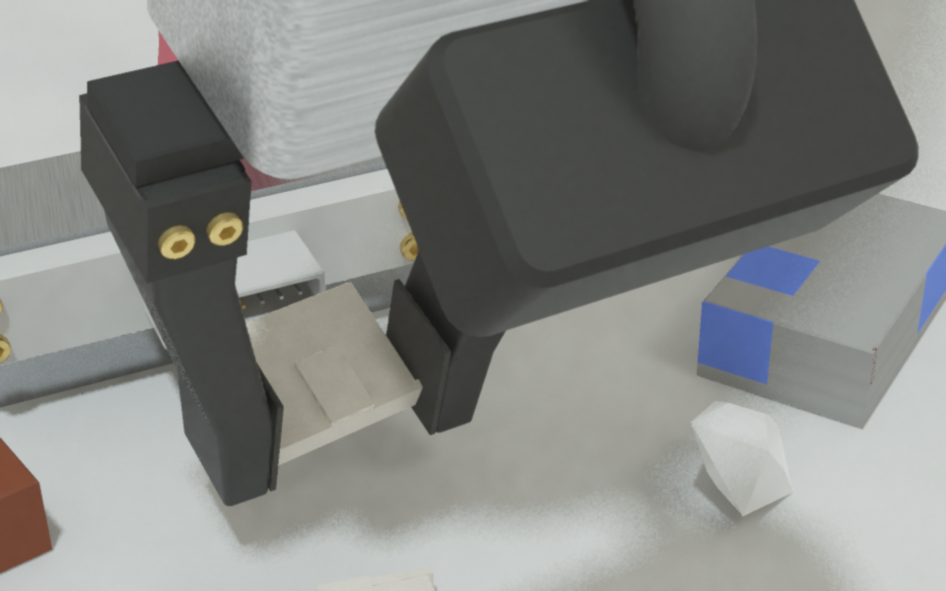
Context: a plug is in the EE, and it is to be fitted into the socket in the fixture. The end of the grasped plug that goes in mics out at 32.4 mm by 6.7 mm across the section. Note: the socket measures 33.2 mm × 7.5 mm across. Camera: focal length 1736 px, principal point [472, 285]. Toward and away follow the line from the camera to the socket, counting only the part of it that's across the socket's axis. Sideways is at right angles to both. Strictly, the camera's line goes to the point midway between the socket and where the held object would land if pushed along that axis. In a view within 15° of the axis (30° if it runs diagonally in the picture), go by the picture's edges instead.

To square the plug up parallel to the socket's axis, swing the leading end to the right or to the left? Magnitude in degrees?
0 degrees
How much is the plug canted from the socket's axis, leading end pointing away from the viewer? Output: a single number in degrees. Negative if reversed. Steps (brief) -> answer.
If it were straight, the plug would be seen about 37° from end-on
It's seen about 66° from end-on
Its tail end leans 66 - 37 = 29° away from the viewer, so its leading end points toward the viewer
So: -29
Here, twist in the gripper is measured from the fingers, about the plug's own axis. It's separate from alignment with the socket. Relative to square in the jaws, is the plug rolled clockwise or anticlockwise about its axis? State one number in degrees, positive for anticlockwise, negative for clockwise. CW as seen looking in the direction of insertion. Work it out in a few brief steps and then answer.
Across its leading end, its midline runs from [209, 344] to [348, 289]
Square in the fingers, that would run from [209, 344] to [348, 288]
So it's rolled about 1° clockwise
So: -1
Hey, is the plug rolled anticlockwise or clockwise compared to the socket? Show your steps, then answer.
Across its leading end, its midline runs from [209, 344] to [348, 289]
Matched to the socket, that would run from [209, 345] to [348, 287]
So it's rolled about 2° clockwise
So: clockwise
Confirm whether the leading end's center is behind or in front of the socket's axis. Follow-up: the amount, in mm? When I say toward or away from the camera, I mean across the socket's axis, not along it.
3.8 mm in front
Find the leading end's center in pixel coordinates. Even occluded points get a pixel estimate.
[280, 316]
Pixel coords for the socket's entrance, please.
[246, 310]
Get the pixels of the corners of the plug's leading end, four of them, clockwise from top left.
[211, 335], [351, 280], [345, 297], [207, 352]
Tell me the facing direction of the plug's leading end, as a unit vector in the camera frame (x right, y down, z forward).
[-0.53, -0.77, 0.36]
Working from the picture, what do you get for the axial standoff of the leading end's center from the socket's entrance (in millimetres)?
12.7
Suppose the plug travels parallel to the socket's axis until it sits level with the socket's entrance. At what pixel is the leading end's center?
[260, 284]
